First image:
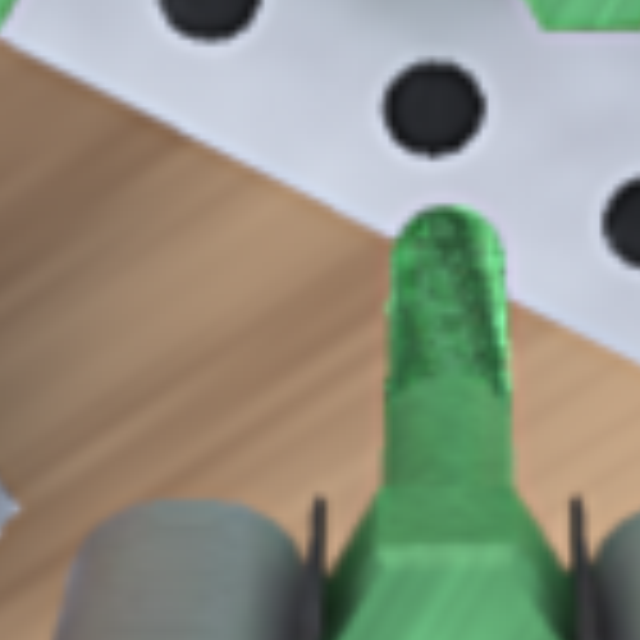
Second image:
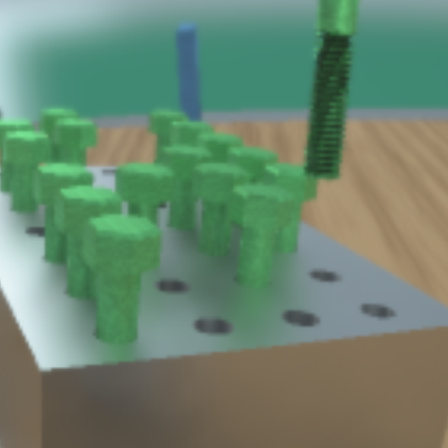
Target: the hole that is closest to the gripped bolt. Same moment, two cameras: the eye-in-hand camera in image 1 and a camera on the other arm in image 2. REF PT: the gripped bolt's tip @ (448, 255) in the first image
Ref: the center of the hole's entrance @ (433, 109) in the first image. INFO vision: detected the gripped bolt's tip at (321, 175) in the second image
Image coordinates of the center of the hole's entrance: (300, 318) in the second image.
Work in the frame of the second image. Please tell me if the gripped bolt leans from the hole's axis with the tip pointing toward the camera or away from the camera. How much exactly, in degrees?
away, 2°
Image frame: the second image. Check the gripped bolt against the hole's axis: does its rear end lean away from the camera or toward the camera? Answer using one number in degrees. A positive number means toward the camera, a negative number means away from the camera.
2
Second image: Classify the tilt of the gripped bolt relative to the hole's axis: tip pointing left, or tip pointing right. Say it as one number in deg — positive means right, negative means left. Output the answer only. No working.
1
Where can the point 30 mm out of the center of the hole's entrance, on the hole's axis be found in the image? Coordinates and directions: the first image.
(447, 252)
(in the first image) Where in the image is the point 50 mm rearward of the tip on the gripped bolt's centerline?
(448, 613)
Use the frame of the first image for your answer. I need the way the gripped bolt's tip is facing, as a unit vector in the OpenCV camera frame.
[0.00, -0.23, 0.97]
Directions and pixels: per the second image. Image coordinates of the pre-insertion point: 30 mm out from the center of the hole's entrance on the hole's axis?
(320, 177)
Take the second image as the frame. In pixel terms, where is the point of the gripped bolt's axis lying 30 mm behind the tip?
(336, 23)
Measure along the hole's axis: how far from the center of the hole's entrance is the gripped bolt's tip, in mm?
31 mm
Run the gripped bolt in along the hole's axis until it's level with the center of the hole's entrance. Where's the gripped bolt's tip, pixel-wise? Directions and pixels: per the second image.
(300, 318)
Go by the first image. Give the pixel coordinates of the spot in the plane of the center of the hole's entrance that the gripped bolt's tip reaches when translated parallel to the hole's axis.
(434, 109)
